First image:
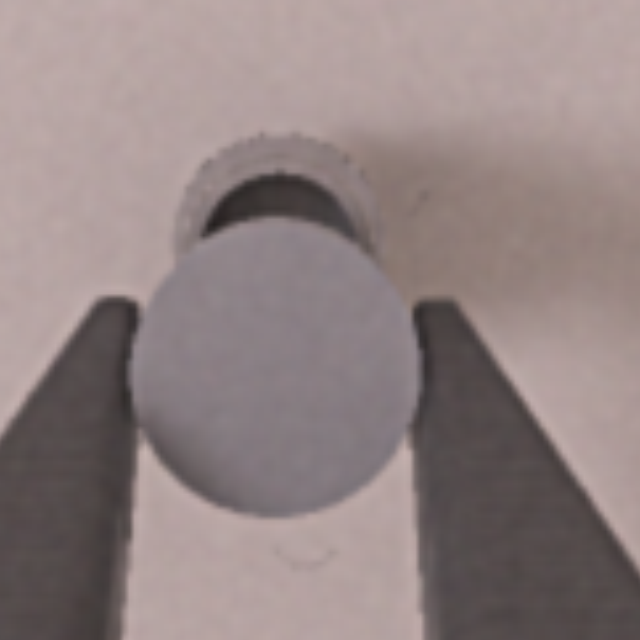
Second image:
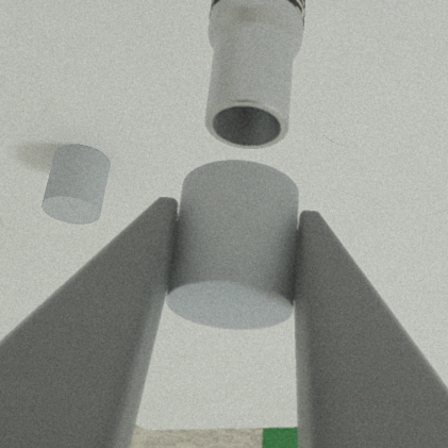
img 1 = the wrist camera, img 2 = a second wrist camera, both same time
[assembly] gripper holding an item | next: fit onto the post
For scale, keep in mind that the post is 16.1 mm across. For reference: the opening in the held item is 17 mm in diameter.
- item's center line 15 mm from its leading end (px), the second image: (233, 270)
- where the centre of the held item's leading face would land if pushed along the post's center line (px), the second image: (249, 106)
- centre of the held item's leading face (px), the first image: (276, 348)
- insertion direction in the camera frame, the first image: [-0.06, 0.04, 1.00]
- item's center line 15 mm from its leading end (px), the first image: (276, 364)
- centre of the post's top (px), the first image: (279, 252)
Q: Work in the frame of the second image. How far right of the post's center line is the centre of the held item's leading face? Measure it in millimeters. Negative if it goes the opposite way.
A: 0.1
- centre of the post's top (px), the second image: (246, 126)
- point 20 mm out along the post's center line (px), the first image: (279, 263)
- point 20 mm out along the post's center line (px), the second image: (237, 218)
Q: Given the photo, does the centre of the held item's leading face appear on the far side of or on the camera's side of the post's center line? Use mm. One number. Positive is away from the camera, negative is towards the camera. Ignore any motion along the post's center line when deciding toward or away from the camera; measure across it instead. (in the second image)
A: -6.5
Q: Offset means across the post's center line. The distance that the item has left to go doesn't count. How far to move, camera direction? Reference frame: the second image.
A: 6.5 mm away from the camera.
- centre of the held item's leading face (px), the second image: (241, 190)
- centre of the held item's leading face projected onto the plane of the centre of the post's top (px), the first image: (276, 331)
